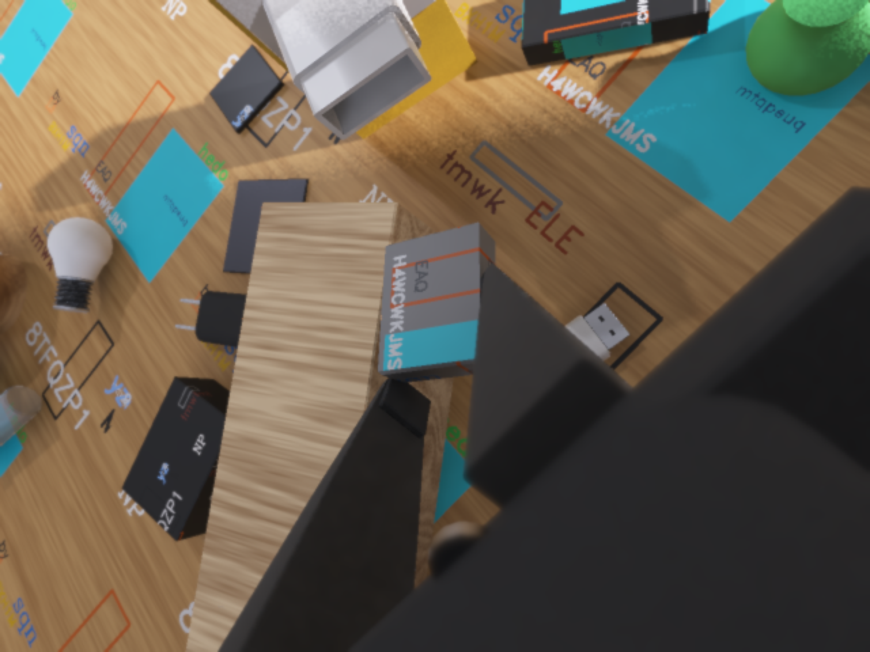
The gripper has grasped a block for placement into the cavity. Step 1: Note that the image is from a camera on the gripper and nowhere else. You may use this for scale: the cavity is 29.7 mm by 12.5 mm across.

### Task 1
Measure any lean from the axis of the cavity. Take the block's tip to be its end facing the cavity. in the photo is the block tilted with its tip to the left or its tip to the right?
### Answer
right

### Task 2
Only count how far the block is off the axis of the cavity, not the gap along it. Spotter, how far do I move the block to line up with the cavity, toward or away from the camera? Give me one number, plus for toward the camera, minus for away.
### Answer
+2.3 mm

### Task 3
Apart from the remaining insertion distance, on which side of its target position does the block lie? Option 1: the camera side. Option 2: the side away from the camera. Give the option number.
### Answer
2

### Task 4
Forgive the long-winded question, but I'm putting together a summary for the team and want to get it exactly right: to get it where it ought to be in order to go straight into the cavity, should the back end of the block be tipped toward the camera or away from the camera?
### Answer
Away

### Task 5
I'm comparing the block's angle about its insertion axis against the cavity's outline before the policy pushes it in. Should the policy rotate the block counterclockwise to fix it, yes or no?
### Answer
No.

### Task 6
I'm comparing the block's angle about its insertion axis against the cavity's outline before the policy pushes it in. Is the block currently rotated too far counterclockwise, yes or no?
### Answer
Yes.

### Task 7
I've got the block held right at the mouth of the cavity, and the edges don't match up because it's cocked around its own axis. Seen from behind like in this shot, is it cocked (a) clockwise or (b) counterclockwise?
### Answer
b
